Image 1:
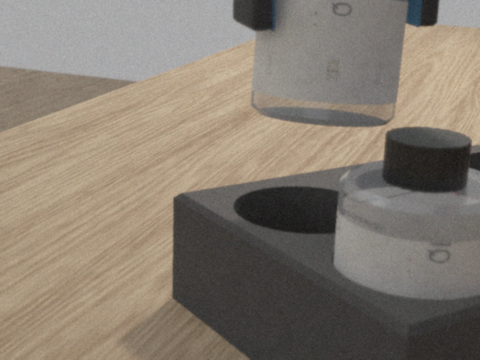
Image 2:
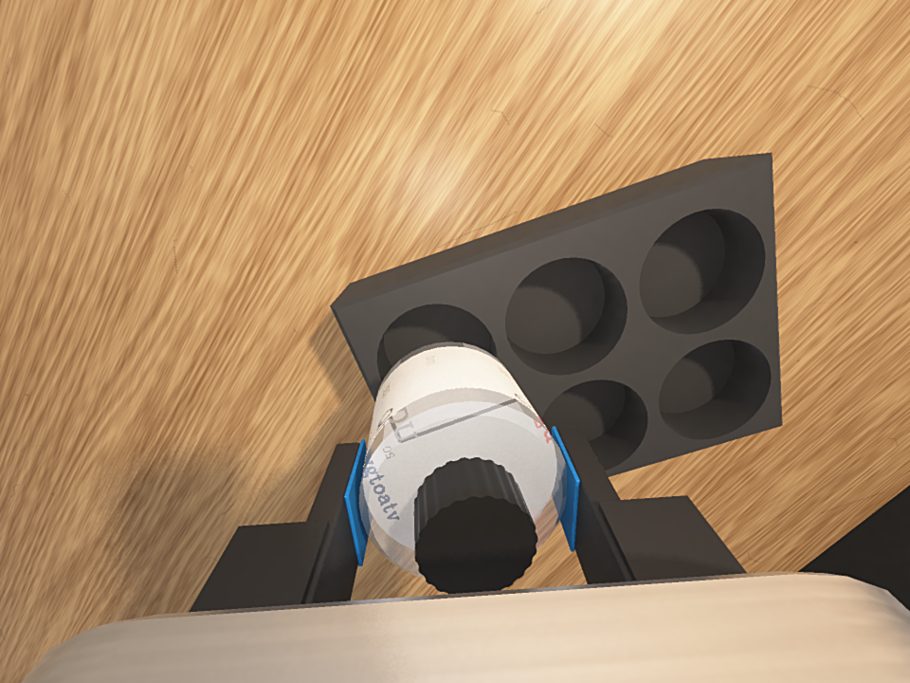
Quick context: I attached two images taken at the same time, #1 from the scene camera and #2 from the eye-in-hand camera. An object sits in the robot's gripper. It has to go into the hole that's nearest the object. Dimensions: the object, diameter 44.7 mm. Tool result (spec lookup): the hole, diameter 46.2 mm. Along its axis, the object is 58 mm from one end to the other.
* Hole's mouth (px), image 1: (304, 208)
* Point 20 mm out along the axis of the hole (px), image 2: (437, 386)
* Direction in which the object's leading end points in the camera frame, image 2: [-0.11, -0.28, 0.95]
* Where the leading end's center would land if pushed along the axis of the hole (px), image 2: (445, 367)
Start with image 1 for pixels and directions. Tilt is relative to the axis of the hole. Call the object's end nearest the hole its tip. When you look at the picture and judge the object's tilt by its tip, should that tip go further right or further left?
The tip should go further right.
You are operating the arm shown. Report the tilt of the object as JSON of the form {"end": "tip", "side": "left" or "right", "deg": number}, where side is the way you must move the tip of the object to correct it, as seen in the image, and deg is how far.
{"end": "tip", "side": "right", "deg": 2}
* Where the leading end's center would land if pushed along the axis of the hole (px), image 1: (315, 210)
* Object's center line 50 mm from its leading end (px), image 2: (470, 519)
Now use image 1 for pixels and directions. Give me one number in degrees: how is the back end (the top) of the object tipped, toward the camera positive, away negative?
-6°
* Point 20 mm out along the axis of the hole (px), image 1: (308, 148)
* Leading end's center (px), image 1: (321, 116)
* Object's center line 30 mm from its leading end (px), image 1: (331, 18)
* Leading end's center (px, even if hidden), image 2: (447, 408)
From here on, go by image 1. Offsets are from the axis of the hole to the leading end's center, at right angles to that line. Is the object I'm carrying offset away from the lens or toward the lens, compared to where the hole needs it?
It's offset toward the lens.
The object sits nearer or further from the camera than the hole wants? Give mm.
Nearer, 1.2 mm.
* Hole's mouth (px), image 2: (437, 361)
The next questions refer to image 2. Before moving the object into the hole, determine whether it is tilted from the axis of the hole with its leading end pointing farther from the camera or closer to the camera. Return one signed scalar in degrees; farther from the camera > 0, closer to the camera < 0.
5
